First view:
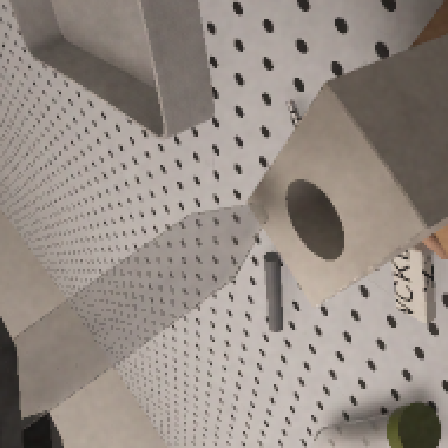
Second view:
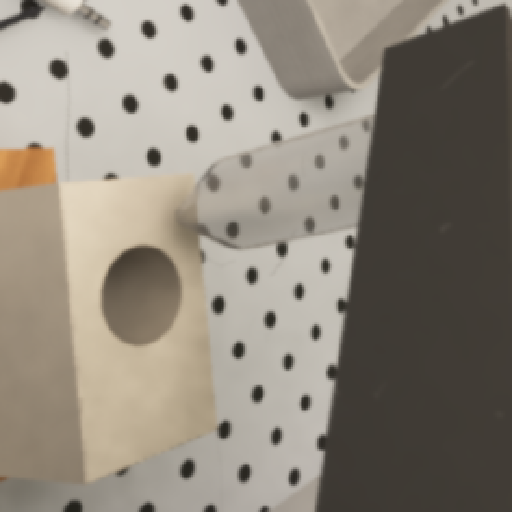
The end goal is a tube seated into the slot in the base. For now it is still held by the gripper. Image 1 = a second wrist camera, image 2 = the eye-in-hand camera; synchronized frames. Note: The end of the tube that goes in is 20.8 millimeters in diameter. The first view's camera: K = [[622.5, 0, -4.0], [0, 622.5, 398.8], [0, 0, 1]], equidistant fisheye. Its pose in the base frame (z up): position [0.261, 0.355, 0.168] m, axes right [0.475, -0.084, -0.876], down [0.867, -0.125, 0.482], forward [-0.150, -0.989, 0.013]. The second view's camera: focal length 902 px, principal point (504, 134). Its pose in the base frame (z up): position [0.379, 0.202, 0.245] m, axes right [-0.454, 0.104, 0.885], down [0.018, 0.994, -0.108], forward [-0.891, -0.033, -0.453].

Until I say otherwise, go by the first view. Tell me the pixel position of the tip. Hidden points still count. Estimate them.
(261, 210)
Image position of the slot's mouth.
(314, 220)
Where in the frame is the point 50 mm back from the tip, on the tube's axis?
(116, 314)
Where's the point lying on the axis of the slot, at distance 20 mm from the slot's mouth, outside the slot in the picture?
(253, 253)
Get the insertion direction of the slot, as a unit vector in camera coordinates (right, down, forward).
[0.88, -0.48, -0.01]
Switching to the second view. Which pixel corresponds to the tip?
(184, 216)
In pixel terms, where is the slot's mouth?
(143, 295)
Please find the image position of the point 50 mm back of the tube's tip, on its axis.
(342, 177)
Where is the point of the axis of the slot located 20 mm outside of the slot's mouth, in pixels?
(210, 292)
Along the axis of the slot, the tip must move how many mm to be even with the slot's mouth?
2 mm
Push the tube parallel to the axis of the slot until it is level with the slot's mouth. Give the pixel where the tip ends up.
(177, 216)
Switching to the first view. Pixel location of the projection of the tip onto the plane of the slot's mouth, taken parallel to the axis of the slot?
(268, 207)
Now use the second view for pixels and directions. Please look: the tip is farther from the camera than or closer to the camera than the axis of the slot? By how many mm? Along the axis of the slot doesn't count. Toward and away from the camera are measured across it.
farther, 10 mm
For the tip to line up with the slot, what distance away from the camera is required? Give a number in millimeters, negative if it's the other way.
-10
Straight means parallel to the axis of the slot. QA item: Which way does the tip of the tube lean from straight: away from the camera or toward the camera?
The tip leans 6° away from the camera.
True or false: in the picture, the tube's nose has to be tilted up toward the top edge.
True
